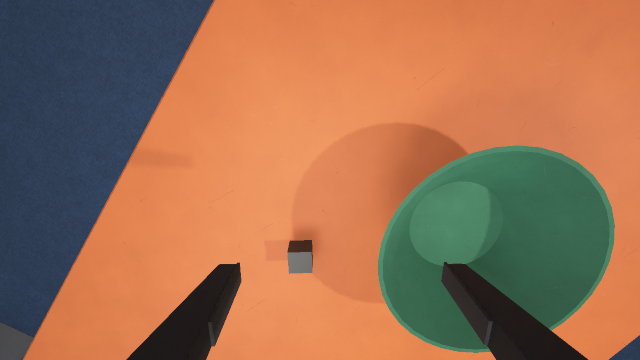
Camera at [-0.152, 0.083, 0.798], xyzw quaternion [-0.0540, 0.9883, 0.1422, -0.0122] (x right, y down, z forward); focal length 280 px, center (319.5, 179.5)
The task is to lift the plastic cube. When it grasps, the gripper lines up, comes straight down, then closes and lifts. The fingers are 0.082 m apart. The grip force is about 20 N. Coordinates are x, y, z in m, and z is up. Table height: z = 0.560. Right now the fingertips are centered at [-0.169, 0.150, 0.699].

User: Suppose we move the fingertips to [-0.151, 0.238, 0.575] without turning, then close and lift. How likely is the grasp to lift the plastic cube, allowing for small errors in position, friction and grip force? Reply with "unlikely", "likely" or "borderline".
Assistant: borderline

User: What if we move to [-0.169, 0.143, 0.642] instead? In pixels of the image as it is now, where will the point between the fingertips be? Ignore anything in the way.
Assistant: [335, 204]

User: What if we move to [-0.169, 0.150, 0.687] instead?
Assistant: [339, 255]

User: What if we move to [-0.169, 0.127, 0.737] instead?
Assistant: [365, 283]
